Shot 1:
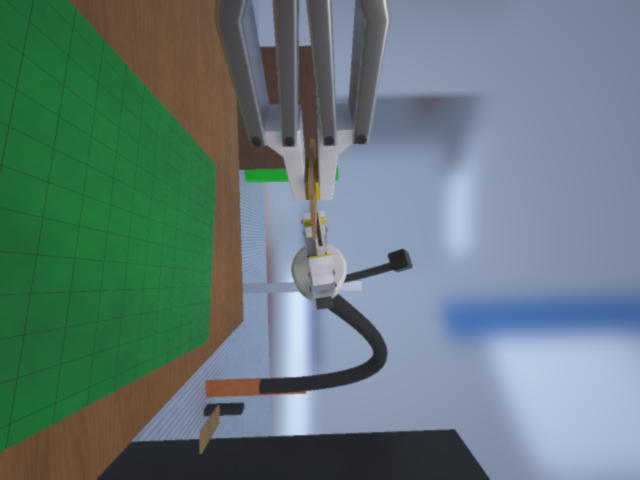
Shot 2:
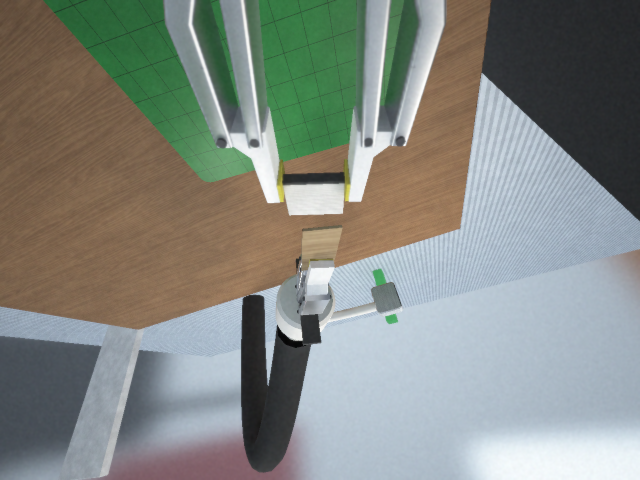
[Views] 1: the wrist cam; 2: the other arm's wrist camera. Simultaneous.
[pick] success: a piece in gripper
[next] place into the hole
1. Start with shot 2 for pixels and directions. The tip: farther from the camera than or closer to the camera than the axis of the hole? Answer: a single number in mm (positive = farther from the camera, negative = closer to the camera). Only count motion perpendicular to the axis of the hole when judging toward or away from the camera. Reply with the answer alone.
2.8
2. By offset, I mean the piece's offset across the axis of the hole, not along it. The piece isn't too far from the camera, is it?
Yes, it is.
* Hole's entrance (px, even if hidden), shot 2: [315, 210]
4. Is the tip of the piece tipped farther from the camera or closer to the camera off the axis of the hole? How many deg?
0°
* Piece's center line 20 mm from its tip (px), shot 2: [320, 241]
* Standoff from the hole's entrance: 25.6 mm
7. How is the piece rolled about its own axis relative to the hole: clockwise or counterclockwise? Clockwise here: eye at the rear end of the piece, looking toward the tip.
Clockwise
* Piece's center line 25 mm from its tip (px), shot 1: [313, 203]
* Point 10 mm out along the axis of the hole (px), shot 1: [318, 224]
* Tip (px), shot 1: [314, 221]
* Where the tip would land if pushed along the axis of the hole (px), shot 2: [321, 206]
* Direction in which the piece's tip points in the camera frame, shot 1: [0.00, 0.45, 0.89]
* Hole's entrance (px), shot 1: [318, 229]
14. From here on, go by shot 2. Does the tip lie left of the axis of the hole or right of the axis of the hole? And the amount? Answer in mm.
4.2 mm right
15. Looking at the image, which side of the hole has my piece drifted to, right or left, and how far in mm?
Right, 4.2 mm
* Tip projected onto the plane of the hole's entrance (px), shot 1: [315, 233]
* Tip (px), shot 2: [322, 228]
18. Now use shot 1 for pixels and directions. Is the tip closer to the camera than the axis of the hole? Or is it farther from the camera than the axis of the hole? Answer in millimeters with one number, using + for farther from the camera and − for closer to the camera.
-4.3
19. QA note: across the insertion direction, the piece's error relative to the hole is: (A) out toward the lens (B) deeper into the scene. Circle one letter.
A
